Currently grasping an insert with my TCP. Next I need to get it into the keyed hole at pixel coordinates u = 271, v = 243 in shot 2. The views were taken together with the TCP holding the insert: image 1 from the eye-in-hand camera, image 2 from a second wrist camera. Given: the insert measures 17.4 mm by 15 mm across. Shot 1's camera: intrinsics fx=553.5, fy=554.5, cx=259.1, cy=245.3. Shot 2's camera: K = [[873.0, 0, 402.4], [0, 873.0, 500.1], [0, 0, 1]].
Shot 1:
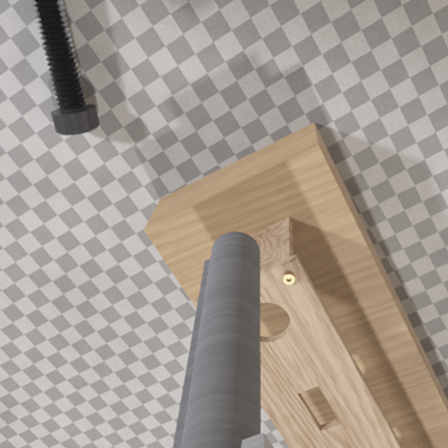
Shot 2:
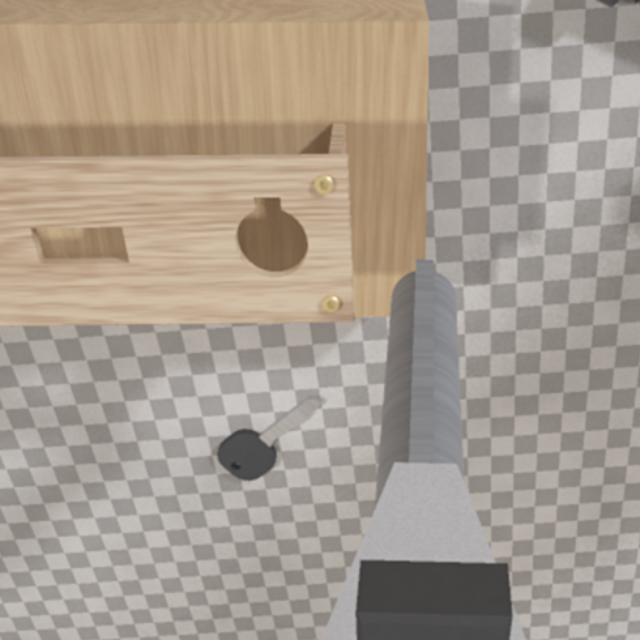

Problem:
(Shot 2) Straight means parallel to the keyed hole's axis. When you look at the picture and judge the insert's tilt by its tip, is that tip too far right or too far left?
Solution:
The tip is too far right.
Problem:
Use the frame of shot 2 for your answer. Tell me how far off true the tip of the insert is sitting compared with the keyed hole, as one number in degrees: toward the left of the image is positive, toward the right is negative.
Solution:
-3°
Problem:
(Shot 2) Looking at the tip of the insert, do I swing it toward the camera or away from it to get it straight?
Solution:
Away
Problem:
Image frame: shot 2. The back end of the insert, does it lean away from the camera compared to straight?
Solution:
Yes
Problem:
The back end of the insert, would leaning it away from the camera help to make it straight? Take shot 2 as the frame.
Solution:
No
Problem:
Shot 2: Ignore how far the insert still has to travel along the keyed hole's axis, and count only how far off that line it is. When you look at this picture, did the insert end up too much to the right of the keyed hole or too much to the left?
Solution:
right
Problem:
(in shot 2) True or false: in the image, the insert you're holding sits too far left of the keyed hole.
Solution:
False
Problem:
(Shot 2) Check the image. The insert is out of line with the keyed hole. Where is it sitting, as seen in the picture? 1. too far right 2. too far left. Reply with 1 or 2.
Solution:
1
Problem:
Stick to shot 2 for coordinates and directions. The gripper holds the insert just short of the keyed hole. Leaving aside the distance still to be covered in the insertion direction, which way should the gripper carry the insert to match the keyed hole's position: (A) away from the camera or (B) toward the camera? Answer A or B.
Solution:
B
